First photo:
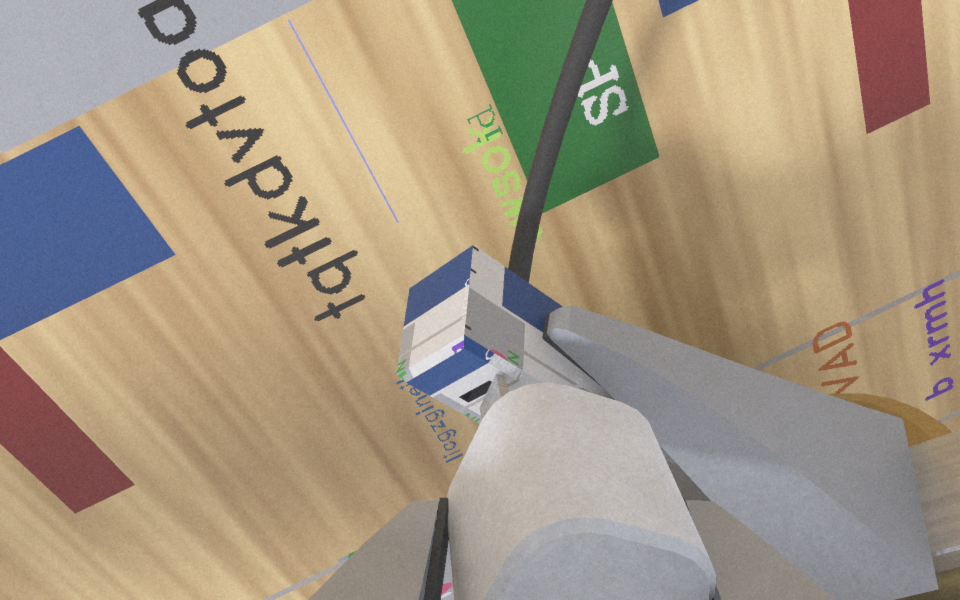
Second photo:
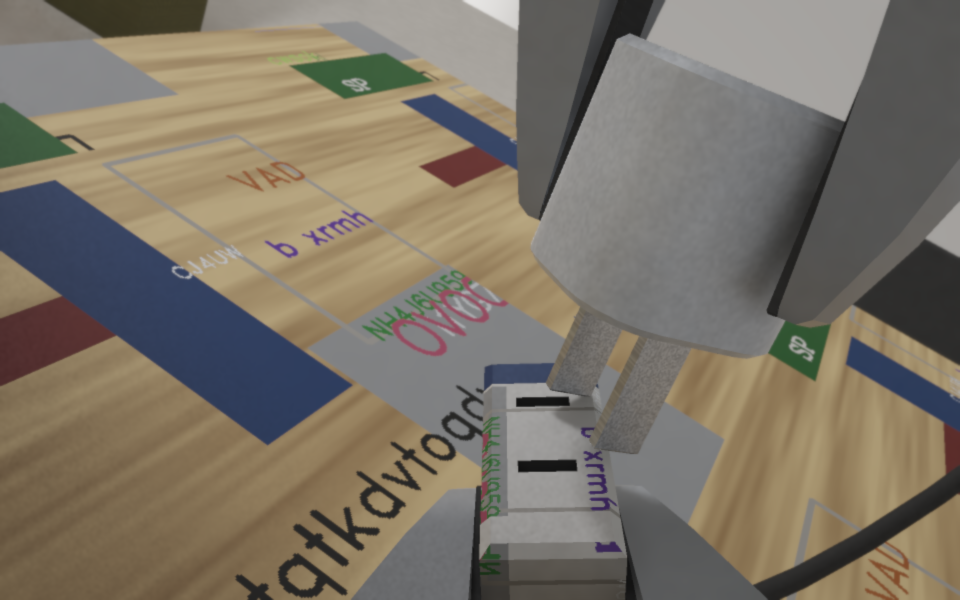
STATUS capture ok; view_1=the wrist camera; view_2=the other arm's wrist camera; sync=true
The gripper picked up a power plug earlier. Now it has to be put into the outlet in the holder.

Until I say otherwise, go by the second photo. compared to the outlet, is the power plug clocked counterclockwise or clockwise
counterclockwise
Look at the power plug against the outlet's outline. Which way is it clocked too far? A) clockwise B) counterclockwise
B
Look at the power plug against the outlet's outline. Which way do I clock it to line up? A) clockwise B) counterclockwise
A
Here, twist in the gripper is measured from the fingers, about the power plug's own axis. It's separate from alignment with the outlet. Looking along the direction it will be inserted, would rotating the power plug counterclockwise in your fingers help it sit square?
Yes
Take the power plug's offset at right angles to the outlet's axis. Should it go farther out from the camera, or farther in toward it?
Farther in toward the camera, 1 mm.
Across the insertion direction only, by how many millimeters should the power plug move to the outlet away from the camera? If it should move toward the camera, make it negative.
-1 mm
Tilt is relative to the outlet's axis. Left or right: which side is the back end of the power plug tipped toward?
Right
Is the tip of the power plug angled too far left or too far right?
Too far left
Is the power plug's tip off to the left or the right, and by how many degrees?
The left, 22°
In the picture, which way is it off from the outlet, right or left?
right
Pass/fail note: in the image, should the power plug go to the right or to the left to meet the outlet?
To the left
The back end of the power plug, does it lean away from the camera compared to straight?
Yes
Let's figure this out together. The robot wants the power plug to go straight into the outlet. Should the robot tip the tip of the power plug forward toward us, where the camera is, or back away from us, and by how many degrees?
Back away from us, 11 degrees.
